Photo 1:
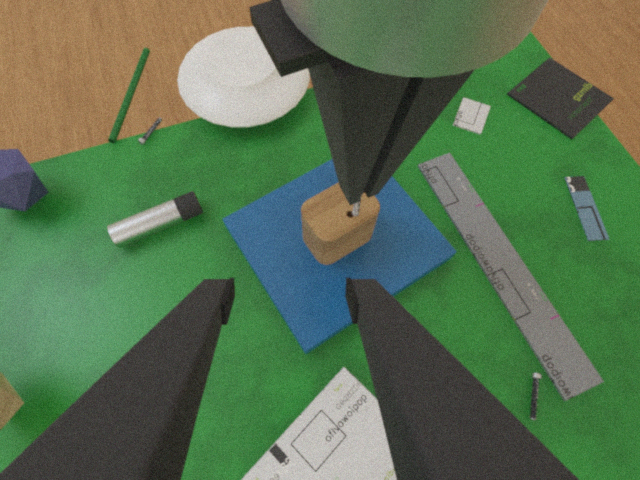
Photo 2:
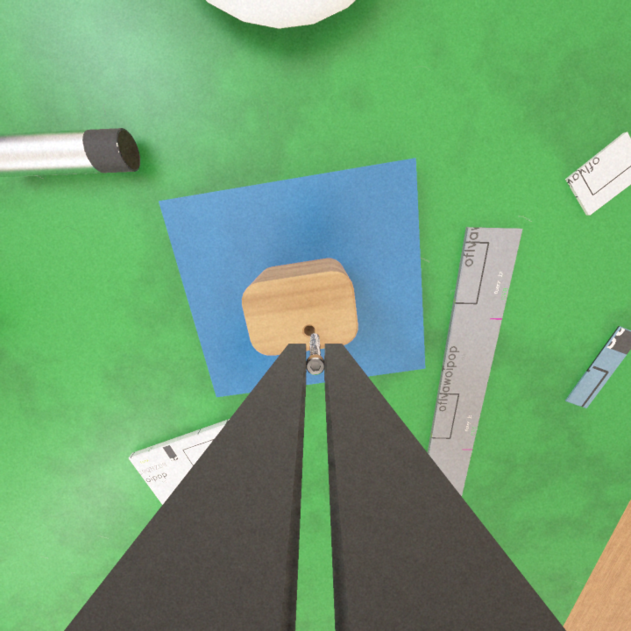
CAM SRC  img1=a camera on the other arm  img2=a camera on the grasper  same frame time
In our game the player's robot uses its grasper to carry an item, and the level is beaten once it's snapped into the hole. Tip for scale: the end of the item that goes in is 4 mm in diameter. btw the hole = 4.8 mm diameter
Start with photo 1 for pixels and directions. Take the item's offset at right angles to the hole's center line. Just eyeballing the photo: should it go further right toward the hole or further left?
It should go further left.
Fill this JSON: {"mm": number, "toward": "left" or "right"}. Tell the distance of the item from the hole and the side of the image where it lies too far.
{"mm": 3.0, "toward": "right"}
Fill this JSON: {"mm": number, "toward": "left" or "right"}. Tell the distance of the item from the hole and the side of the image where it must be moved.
{"mm": 3.0, "toward": "left"}
